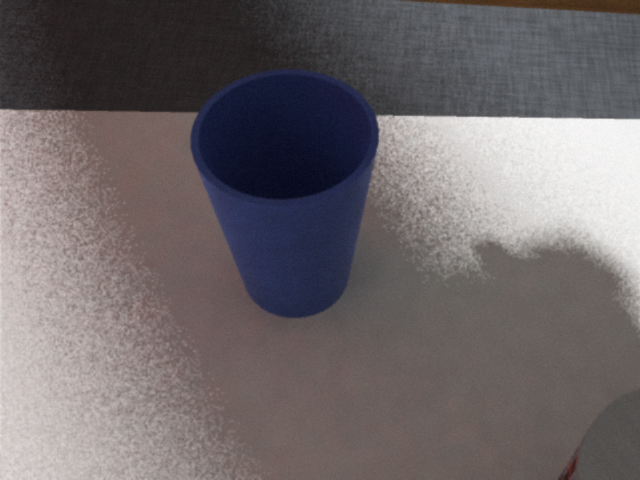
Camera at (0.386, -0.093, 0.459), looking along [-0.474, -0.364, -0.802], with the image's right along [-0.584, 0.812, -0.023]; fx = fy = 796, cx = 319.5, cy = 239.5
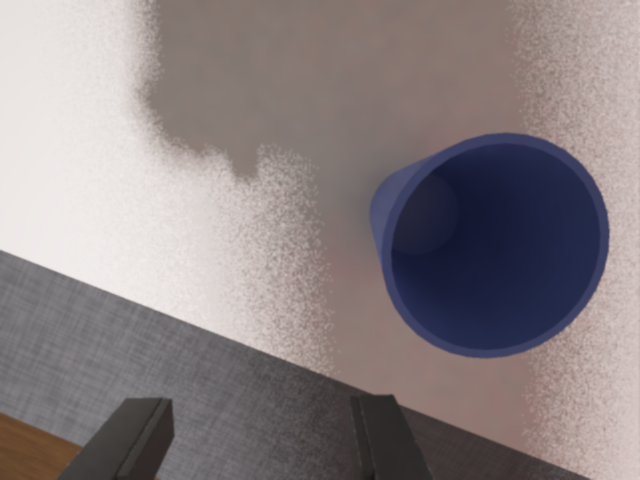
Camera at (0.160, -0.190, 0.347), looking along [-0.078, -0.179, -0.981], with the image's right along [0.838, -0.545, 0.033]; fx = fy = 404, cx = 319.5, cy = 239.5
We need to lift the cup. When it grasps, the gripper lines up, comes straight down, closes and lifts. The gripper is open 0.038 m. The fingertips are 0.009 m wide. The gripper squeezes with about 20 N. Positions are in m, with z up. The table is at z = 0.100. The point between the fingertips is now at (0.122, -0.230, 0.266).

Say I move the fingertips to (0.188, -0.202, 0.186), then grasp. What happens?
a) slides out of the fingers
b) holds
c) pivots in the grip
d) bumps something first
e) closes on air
d

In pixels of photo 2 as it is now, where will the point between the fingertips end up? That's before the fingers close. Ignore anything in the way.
(383, 148)

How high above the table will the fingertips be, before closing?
0.086 m
